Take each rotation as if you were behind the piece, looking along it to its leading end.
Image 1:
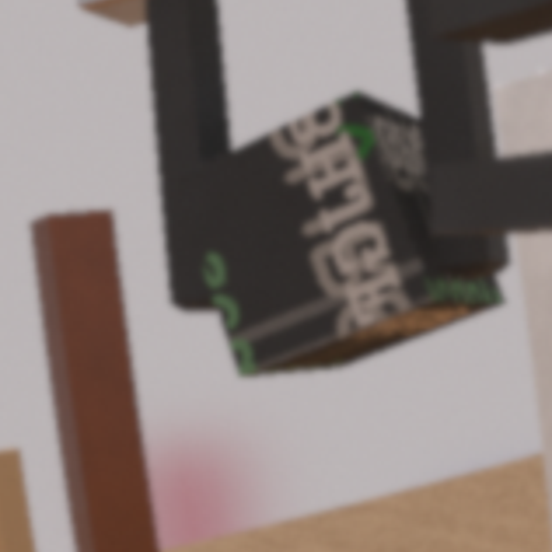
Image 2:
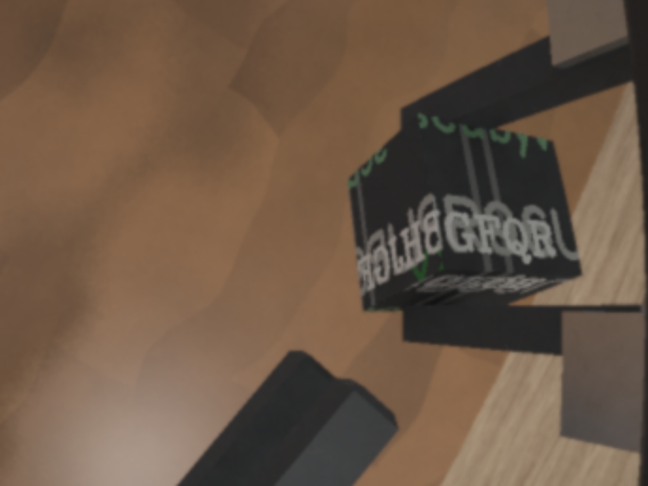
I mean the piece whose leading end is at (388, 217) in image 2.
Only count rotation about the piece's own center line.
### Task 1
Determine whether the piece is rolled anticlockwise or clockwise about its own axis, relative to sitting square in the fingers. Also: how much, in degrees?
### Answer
14 deg clockwise
